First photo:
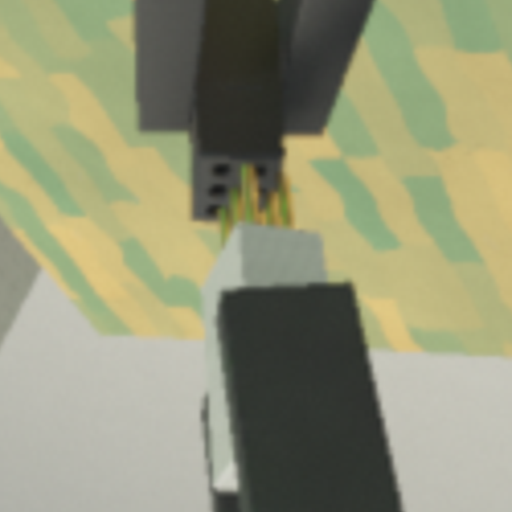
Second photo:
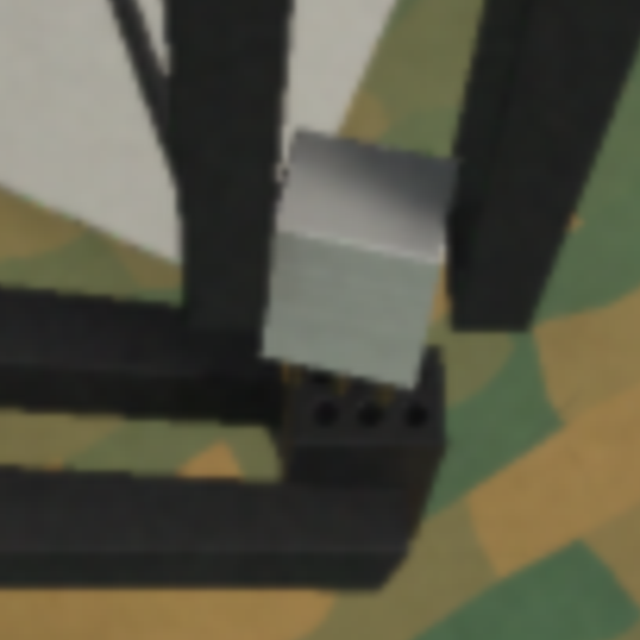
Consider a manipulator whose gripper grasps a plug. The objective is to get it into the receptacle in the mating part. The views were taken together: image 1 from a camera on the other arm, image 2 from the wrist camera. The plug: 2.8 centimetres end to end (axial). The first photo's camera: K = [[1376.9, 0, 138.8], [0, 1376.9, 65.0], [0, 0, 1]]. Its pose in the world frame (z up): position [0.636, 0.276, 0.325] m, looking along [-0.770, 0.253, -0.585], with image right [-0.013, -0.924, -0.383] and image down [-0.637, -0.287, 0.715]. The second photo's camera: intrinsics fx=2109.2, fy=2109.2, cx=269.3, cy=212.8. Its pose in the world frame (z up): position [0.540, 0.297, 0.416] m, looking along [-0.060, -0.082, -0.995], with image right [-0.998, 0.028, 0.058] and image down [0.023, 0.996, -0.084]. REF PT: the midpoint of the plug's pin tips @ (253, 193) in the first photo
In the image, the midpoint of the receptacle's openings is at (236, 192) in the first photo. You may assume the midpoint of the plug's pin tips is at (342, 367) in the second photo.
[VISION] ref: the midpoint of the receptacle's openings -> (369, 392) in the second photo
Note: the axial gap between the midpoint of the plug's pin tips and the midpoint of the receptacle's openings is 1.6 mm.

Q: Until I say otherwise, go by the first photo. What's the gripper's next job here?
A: Swing the plug's back end 2 degrees to the left, pivoting on its tip. Turn it 13 degrees anticlockwise, as seen from its back end. Move the plug 1.6 mm to the left and 2.0 mm away from the viewer. Then slide it straight in.
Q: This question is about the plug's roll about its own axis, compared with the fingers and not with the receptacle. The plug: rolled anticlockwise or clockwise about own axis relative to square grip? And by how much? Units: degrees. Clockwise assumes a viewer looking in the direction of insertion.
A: 13 degrees clockwise
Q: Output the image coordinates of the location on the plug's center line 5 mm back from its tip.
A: (257, 236)
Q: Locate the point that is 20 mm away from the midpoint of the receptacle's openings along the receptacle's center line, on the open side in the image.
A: (243, 376)
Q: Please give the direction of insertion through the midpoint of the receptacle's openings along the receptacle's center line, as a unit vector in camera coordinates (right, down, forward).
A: [0.01, -0.77, 0.64]
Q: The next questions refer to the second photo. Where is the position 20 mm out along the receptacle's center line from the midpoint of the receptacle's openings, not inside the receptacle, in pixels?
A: (394, 285)
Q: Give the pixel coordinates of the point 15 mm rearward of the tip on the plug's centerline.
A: (354, 280)
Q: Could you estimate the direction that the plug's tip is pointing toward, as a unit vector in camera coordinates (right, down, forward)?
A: [-0.03, 0.48, 0.88]
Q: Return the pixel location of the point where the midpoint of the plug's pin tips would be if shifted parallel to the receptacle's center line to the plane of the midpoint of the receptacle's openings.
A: (341, 375)
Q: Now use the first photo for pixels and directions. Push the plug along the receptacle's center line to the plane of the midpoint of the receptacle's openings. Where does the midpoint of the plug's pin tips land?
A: (252, 179)
